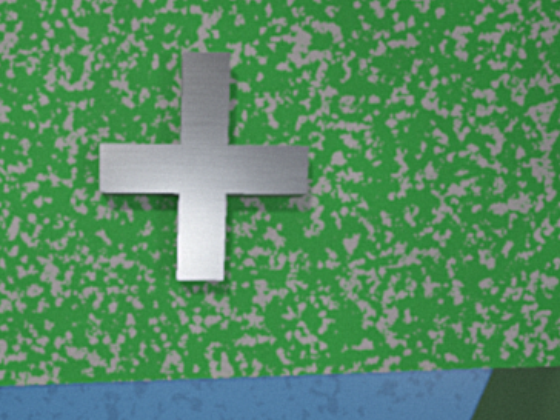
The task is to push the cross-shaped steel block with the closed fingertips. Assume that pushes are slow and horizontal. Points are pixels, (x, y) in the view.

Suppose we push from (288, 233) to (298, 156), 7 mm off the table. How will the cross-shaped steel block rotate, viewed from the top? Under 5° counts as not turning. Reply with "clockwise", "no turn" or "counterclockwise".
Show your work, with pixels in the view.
In the view, it goes mostly up.
The center of mass is at (202, 171).
The push's line passes right of the center of mass.
Pushing up, right of the center of mass, turns it counterclockwise.
Answer: counterclockwise
